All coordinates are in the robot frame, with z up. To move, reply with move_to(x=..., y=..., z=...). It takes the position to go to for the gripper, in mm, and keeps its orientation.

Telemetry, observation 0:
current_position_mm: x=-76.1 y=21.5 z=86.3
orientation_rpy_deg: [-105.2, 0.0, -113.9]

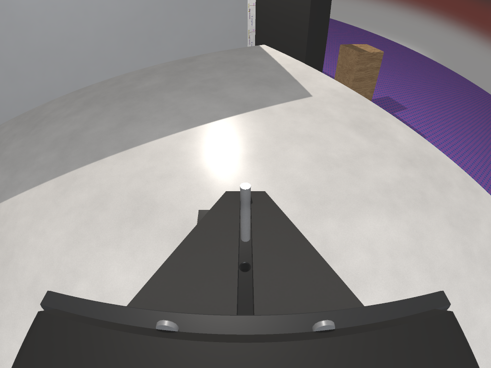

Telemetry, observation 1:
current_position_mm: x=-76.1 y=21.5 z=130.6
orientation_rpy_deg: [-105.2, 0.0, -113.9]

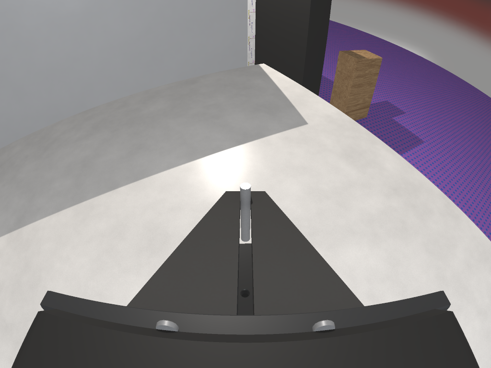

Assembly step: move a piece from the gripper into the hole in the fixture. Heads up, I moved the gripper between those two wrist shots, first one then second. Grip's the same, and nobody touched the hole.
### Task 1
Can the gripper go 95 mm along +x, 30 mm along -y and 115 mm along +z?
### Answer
move_to(x=18.9, y=-8.5, z=245.6)
